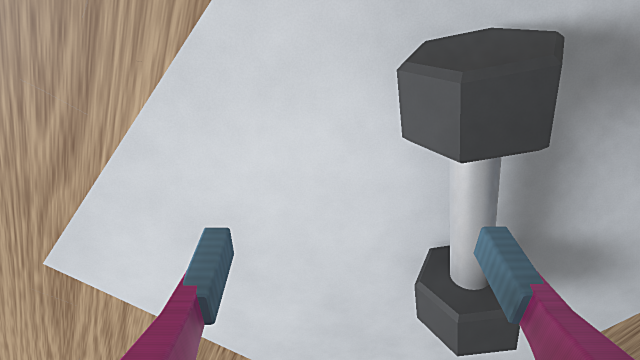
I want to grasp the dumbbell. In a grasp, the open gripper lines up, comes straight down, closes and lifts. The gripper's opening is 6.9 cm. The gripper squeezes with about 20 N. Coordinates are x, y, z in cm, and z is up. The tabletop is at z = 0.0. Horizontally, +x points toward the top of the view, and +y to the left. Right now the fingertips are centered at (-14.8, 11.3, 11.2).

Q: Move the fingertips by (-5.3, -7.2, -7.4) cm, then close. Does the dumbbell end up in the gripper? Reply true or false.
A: false

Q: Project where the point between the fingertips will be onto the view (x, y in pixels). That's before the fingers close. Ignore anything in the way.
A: (472, 222)
